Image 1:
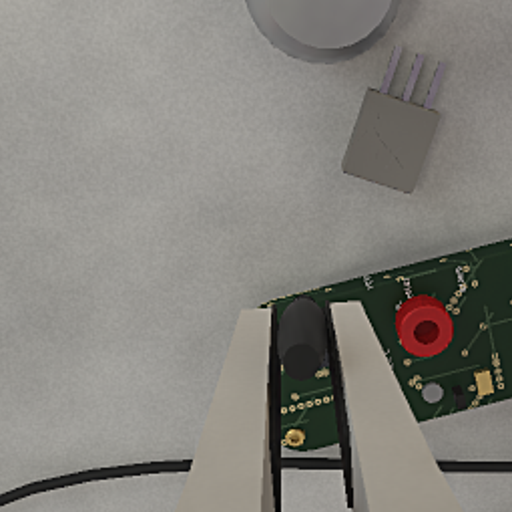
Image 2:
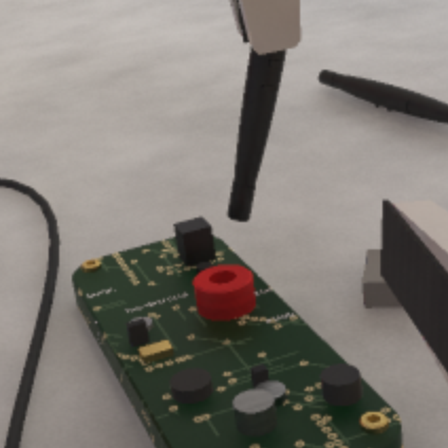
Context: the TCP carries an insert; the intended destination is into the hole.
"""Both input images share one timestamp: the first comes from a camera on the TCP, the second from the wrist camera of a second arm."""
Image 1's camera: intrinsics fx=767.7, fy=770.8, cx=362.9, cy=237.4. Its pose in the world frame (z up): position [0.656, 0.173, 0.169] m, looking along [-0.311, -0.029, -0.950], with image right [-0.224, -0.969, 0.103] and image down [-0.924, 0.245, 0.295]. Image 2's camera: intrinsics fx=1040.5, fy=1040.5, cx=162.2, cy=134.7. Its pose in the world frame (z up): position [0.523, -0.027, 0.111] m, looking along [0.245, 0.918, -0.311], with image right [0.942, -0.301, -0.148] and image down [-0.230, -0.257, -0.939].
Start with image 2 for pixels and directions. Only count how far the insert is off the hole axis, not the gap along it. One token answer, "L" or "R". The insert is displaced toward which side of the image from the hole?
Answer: R
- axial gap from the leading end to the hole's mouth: 1 mm
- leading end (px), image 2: [238, 217]
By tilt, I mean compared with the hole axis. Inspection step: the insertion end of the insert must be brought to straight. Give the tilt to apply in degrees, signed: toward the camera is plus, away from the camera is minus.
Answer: -3°
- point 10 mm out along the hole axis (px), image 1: [435, 352]
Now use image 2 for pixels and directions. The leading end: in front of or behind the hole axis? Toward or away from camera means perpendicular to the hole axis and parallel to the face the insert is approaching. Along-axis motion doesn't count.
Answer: behind
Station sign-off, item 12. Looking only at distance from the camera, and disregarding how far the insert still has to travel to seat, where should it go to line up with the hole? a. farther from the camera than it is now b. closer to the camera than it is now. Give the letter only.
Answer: b
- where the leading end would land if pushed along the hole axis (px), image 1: [303, 305]
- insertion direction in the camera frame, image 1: [-0.10, -0.29, 0.95]
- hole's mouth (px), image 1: [426, 332]
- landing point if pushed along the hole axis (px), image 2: [238, 221]
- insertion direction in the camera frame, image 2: [0.15, 0.94, 0.31]
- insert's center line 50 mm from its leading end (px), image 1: [302, 336]
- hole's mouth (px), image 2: [222, 277]
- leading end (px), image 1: [303, 307]
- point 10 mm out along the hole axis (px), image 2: [216, 233]
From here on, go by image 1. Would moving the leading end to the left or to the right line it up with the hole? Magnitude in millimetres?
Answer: right, 24 mm
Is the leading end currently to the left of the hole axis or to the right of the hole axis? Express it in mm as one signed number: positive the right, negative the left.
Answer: -24
